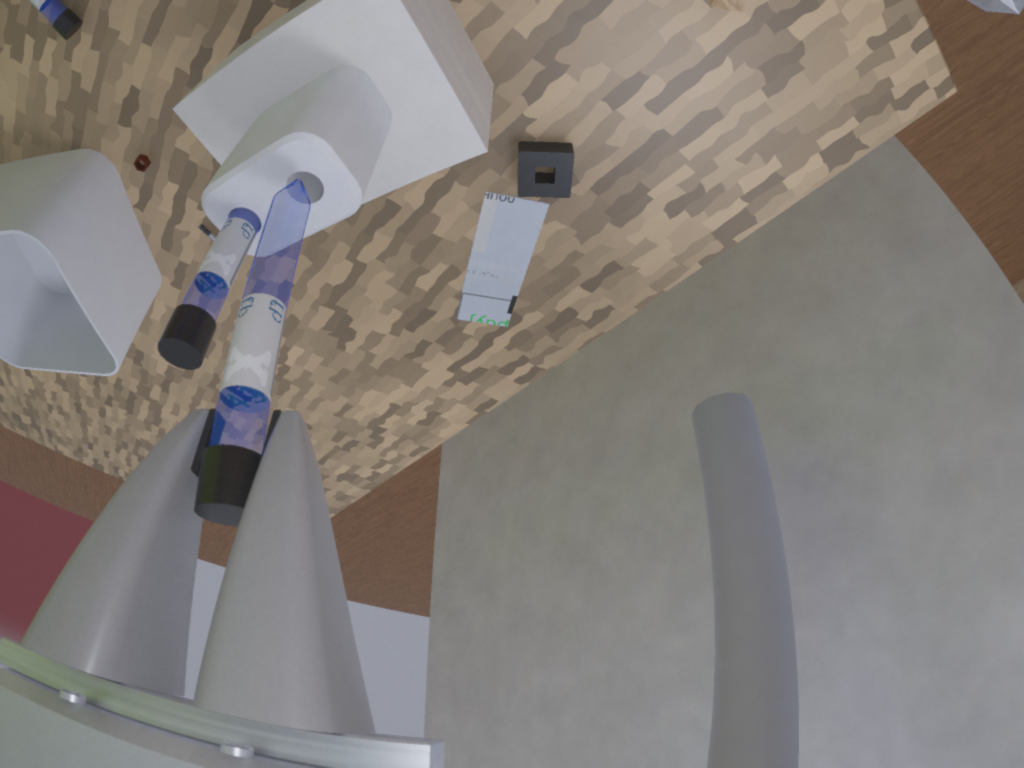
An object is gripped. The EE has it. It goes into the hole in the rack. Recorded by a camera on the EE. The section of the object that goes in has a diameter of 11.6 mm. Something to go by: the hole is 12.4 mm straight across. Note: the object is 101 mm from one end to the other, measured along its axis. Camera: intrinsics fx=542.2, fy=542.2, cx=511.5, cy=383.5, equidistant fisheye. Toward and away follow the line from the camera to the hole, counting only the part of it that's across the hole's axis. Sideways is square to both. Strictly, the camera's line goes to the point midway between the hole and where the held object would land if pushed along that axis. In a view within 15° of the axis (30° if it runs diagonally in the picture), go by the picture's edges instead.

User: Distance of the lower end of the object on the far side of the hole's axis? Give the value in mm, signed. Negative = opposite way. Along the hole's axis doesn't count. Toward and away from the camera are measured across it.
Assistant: -2
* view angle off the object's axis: 38°
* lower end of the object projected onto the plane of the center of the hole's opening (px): x=299, y=178
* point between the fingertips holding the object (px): x=249, y=414
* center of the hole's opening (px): x=304, y=187
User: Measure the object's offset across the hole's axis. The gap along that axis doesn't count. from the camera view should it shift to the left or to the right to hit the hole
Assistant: to the right
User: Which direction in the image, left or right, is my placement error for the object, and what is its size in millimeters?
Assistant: Left, 3 mm
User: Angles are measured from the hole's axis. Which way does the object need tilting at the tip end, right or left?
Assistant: Right
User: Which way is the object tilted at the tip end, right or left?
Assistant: Left
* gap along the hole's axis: 2 mm
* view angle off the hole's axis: 39°
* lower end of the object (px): x=297, y=182
